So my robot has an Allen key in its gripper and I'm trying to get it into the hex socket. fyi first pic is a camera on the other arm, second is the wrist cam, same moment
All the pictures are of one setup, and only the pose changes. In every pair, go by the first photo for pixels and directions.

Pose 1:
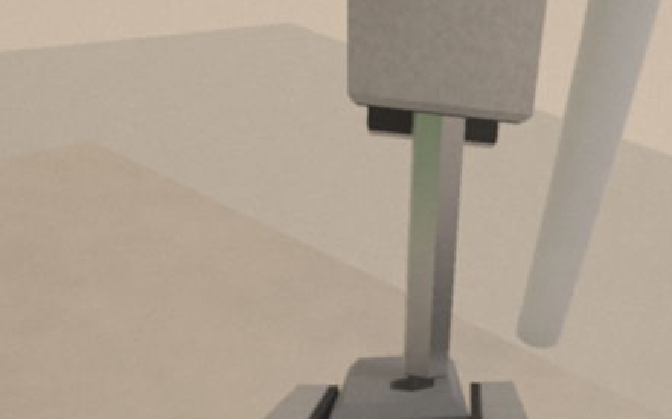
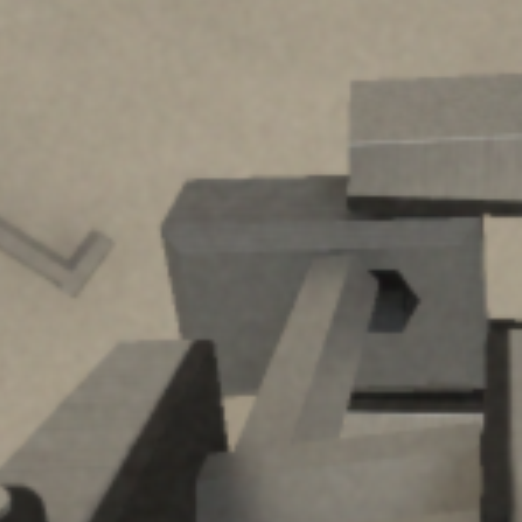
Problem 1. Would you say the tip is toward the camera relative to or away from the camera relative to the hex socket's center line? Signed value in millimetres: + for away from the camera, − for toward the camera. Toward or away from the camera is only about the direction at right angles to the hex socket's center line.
4
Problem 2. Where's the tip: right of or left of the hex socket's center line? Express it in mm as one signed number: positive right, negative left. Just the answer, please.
2

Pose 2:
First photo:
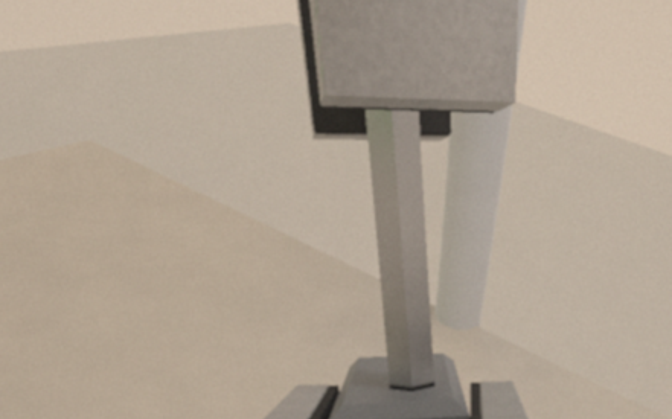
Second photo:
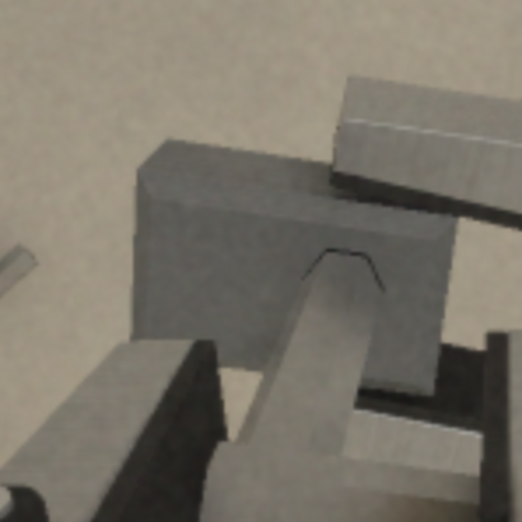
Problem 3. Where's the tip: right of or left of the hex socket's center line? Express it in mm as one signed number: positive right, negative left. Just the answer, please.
0
